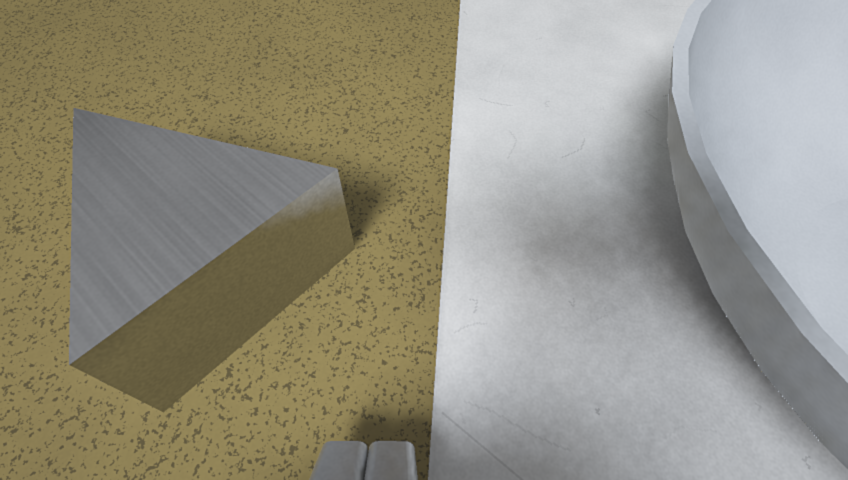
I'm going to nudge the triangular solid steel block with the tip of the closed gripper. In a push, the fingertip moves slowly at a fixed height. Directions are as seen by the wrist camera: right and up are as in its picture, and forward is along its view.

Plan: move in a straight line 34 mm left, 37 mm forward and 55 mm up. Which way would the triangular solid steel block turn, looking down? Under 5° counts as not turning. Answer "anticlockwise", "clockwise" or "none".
anticlockwise

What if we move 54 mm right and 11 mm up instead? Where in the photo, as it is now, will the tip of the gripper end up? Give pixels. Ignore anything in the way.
[646, 405]

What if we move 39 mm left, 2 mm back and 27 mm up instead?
[161, 324]
